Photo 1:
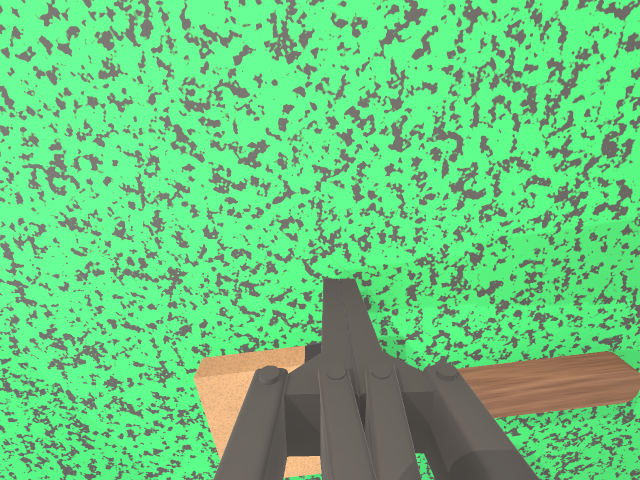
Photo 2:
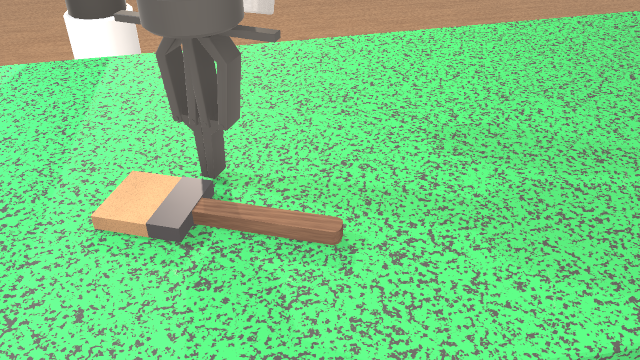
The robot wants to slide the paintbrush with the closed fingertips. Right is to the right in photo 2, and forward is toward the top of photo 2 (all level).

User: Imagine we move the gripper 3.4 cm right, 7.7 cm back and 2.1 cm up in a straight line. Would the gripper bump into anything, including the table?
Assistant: Yes.
